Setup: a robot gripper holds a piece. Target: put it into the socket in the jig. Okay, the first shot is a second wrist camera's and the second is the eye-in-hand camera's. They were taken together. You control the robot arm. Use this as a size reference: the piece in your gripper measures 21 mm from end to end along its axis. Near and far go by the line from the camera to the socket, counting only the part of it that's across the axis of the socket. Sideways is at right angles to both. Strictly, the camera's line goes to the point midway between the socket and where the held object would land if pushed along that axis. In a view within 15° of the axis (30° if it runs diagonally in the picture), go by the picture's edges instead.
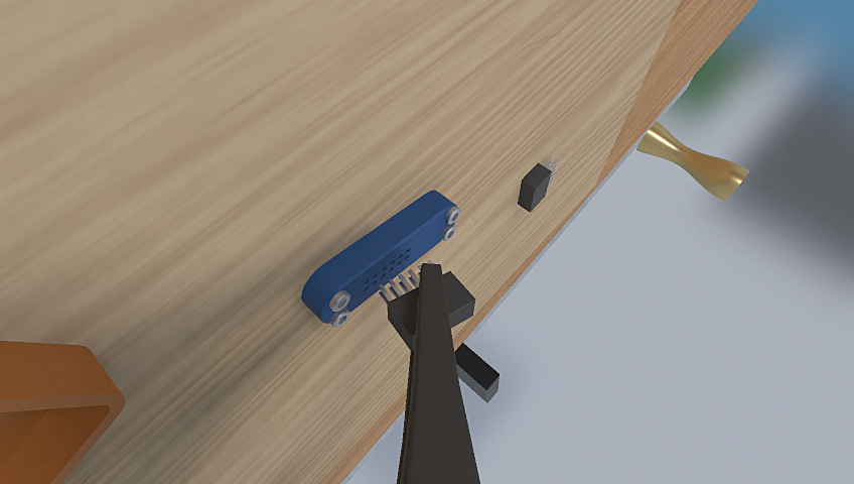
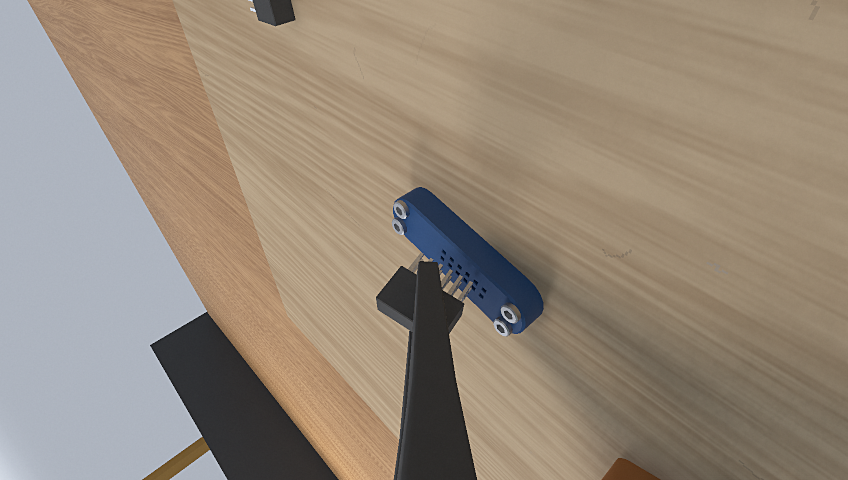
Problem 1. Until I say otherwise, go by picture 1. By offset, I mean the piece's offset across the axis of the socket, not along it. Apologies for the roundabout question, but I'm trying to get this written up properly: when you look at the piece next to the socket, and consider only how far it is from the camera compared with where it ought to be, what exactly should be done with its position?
Move it closer to the camera

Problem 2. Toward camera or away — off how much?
3.4 mm away from the camera.

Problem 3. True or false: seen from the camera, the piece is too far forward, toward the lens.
False

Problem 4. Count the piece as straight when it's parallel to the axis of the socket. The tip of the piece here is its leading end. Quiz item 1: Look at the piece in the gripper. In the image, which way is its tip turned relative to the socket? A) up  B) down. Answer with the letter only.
A

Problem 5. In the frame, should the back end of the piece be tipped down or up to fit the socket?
up

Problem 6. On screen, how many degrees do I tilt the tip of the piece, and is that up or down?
9°, down

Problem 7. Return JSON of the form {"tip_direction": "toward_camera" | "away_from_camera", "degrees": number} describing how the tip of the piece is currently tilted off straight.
{"tip_direction": "away_from_camera", "degrees": 13}

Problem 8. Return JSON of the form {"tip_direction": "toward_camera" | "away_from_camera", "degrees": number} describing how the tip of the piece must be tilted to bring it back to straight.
{"tip_direction": "toward_camera", "degrees": 13}

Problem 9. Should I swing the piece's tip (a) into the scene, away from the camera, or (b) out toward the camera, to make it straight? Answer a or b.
b

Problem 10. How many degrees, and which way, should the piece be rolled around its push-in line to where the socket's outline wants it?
2° clockwise.

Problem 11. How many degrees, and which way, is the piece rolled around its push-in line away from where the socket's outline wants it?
2° counterclockwise.

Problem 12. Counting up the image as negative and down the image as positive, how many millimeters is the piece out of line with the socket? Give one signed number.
-1.8 mm

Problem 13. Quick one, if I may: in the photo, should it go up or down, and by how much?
Down, 1.8 mm
